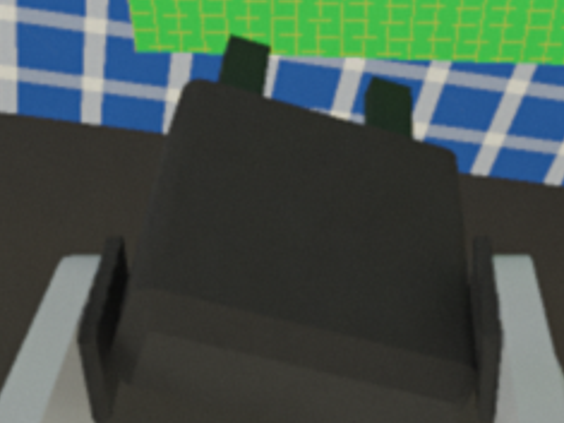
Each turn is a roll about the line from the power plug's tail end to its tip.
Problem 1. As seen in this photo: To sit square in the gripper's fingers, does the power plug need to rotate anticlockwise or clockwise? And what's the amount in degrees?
Anticlockwise, 19°
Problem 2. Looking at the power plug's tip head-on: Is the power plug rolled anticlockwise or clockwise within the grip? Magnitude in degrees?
Anticlockwise, 19°
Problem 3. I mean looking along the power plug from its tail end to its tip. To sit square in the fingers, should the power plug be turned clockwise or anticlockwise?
Anticlockwise
